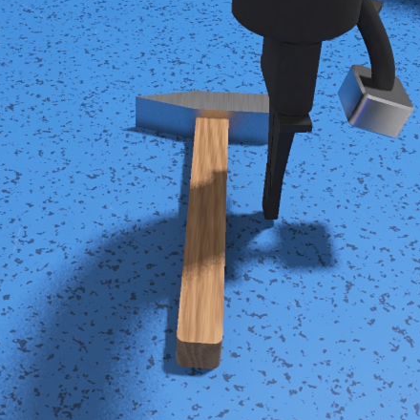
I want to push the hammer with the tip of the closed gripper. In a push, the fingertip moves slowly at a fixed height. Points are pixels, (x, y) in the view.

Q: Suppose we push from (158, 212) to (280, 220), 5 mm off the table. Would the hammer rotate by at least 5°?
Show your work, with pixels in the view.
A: In the view, it goes mostly right.
The center of mass is at (216, 127). Projected to the push's height, it's at (215, 136).
The push's line passes below the center of mass.
Pushing right, below the center of mass, turns it counterclockwise.
Answer: Yes
